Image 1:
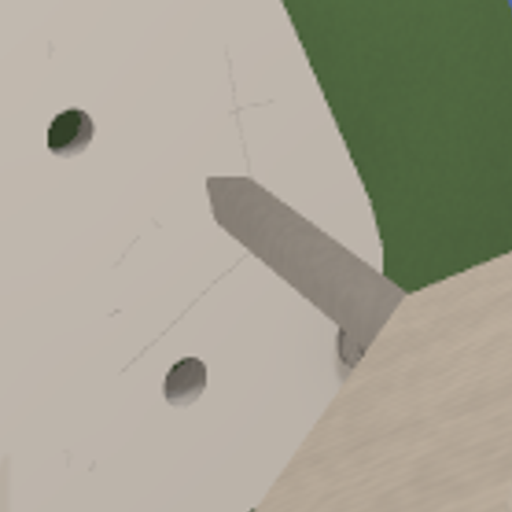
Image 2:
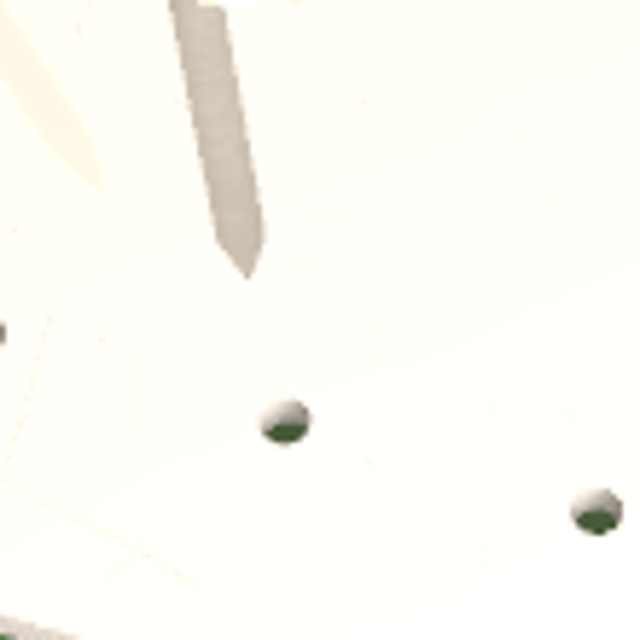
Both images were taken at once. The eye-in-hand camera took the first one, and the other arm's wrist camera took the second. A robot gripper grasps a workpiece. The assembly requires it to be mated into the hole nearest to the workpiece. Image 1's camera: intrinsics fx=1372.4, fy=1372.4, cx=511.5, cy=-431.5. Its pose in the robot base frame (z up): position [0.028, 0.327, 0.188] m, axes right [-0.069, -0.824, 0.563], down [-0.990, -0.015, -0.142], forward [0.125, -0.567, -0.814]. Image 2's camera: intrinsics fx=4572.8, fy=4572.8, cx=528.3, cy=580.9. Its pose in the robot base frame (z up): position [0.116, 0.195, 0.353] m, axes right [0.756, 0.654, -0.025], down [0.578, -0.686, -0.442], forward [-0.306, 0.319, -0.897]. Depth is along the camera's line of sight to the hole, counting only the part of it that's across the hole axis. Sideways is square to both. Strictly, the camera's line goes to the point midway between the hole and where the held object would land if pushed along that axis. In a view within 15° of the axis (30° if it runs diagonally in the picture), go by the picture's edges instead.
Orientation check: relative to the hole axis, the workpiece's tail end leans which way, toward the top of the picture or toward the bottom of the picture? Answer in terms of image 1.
down
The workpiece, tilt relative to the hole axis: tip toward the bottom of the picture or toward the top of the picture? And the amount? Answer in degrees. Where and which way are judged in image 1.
up, 3°
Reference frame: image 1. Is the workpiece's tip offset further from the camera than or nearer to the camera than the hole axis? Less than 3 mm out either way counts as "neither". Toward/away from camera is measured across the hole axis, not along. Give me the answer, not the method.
neither
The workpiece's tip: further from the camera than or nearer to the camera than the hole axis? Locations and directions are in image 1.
further
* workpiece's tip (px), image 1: [209, 181]
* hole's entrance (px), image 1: [70, 133]
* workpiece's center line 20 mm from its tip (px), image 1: [343, 287]
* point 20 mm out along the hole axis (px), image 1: [159, 190]
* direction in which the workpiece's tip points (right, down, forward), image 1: [-0.55, 0.09, 0.83]
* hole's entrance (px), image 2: [284, 421]
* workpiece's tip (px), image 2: [248, 275]
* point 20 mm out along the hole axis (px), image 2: [262, 277]
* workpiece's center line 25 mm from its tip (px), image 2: [204, 47]
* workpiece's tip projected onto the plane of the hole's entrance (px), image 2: [276, 448]
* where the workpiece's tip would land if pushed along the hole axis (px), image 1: [94, 115]
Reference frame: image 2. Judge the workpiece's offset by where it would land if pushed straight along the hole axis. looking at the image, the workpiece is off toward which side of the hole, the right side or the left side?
the left side
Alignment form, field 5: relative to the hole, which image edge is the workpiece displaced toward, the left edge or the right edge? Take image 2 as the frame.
Left edge
